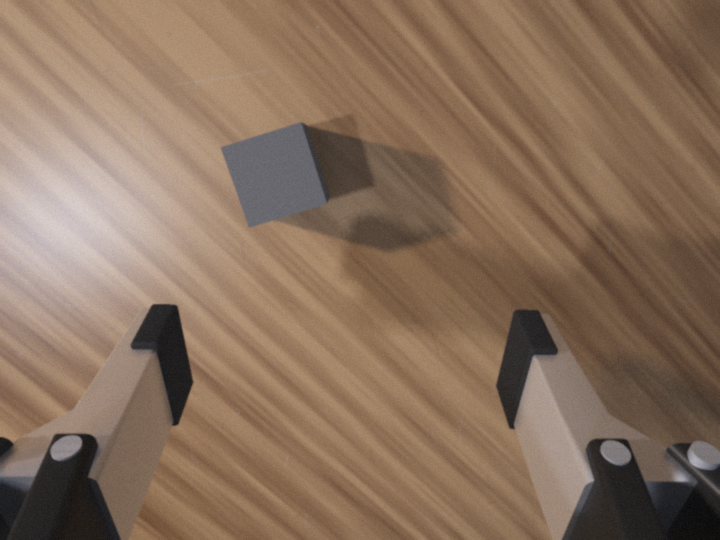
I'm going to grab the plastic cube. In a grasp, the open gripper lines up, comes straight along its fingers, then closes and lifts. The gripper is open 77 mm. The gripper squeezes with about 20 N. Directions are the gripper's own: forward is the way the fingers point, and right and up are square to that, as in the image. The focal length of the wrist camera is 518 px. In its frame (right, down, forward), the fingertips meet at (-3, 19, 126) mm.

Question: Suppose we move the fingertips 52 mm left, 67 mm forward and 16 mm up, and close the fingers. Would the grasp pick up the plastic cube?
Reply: No

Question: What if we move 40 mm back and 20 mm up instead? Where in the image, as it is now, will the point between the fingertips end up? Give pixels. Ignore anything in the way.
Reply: (345, 423)

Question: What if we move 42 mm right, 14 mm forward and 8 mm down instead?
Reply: (499, 337)
